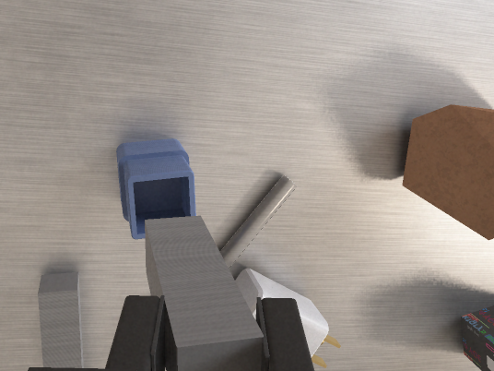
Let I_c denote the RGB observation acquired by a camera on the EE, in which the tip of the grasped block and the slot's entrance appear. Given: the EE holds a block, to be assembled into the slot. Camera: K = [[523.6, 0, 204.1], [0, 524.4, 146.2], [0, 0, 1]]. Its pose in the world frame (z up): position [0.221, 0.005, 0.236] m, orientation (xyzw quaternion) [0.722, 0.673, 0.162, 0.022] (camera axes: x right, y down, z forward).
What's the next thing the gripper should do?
Roll the block 3 degrees anticlockwise, as seen from its back end. Shift the block 4.5 mm away from the viewer. Then push it straight in.
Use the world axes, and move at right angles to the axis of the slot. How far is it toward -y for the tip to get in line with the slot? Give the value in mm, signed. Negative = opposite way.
-2.1
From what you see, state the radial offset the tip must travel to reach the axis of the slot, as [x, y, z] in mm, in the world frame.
[4.1, 2.1, 0.0]
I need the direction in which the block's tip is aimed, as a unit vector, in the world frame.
[0.00, 0.00, -1.00]
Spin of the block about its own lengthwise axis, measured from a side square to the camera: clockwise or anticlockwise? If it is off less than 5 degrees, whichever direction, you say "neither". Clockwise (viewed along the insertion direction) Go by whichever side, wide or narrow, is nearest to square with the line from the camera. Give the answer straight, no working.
clockwise
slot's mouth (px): (162, 205)
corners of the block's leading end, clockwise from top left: (144, 219), (200, 215), (200, 266), (145, 271)
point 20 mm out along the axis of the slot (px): (170, 225)
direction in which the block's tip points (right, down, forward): [-0.20, -0.25, 0.95]
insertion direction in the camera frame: [-0.20, -0.25, 0.95]
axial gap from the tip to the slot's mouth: 43.0 mm
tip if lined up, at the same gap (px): (180, 254)
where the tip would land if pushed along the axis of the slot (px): (156, 196)
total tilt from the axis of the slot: 0 degrees
